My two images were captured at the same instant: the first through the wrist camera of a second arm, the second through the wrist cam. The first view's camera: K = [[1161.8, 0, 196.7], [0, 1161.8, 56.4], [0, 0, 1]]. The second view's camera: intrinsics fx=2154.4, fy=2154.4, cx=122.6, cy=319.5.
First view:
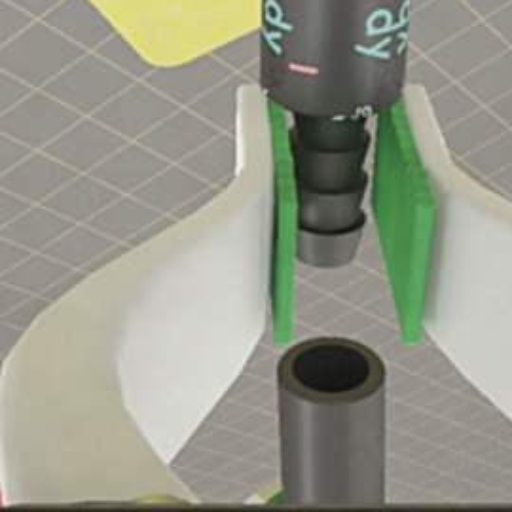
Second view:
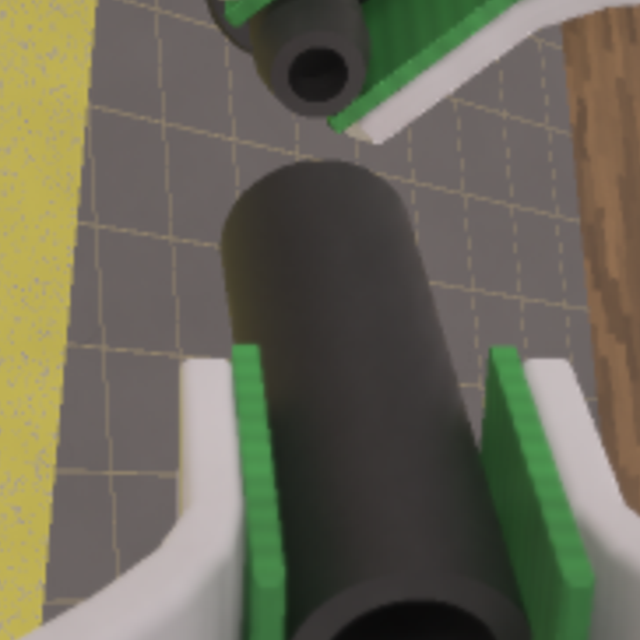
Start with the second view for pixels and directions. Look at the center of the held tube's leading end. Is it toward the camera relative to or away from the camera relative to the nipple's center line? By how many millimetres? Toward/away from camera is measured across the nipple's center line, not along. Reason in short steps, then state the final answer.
The second view: leading end at [315, 241], nipple at [318, 74]
The first view: leading end at [330, 367], nipple at [323, 251]
Let g be the gap along the axis, d the offset away from the second view's camera, and s the offset to the right in the second view
s ≈ -2.8 mm
In the second view it looks 11.5 mm out along the axis: 0.41 g + 0.91 d + 0.02 s = 11.5
In the first view it looks 14.6 mm out along the axis: 0.86 g - 0.3 d + 0.41 s = 14.6
Solving: g = 19.7 mm, d = 3.8 mm
=> 3.8 mm away
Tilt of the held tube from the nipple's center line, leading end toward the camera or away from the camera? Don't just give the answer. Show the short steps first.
If it were straight, the held tube would be seen about 28° from end-on
It's seen about 32° from end-on
Its tail end leans 32 - 28 = 4° away from the camera, so its leading end points toward the camera
=> Toward
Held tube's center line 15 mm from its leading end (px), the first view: [332, 460]
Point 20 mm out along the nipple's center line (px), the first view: [317, 392]
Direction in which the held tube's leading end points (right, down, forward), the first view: [-0.06, -0.92, -0.38]
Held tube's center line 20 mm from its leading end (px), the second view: [351, 402]
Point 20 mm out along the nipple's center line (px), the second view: [344, 187]
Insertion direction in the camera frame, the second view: [-0.02, -0.50, 0.87]
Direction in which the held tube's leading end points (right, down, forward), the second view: [-0.04, -0.55, 0.84]
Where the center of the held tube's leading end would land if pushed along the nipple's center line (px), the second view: [292, 127]
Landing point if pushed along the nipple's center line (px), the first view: [337, 233]
